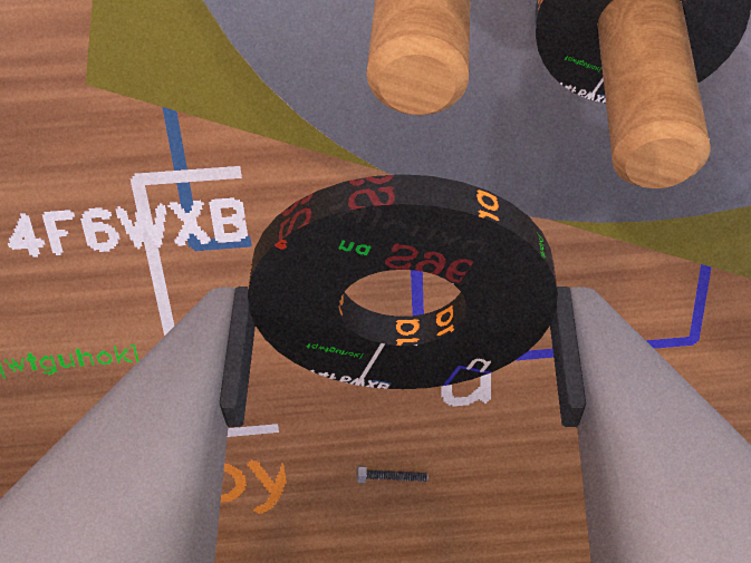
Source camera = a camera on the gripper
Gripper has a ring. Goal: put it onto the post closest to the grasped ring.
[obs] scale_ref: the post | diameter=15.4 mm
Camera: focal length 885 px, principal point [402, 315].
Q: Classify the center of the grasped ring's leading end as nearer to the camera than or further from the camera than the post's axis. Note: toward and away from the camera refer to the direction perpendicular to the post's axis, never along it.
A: Further
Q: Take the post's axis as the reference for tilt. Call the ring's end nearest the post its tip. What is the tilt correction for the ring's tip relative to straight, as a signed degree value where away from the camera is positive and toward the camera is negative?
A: -2°
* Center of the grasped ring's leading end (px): [402, 279]
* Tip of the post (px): [417, 85]
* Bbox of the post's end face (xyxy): [378, 54, 455, 114]
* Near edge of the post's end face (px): [419, 54]
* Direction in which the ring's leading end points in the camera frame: [0.00, -0.81, 0.59]
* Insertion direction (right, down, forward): [0.05, -0.82, 0.56]
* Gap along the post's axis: 35.4 mm
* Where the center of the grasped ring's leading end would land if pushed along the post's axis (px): [415, 91]
